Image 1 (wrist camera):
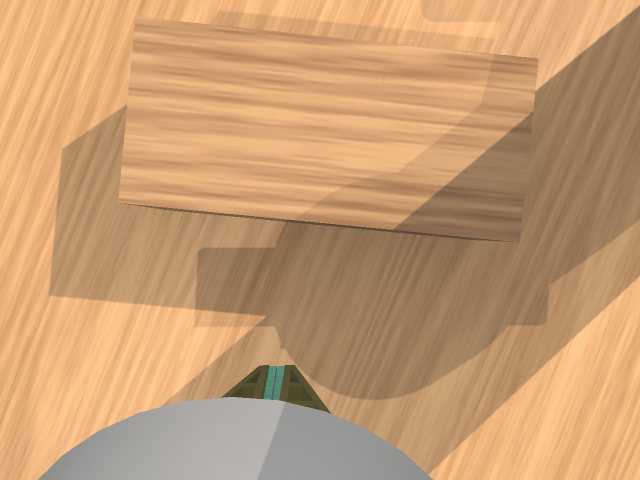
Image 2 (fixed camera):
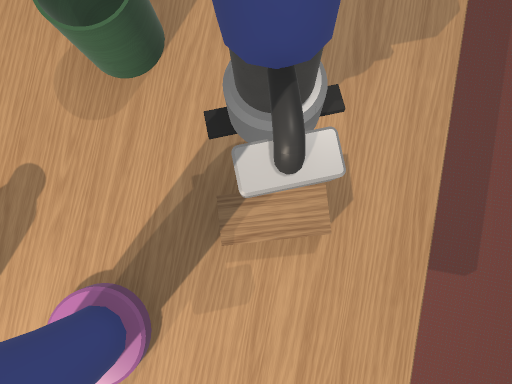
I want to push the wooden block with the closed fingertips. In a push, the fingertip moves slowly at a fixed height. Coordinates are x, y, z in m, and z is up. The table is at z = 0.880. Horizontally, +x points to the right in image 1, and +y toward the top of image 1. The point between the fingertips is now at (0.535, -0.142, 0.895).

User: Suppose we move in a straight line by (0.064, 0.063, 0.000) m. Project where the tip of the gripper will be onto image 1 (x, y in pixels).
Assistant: (506, 147)

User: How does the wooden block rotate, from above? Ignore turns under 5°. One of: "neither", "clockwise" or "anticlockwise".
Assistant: anticlockwise

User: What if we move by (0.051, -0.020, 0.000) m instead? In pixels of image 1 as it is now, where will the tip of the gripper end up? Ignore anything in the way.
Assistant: (457, 442)
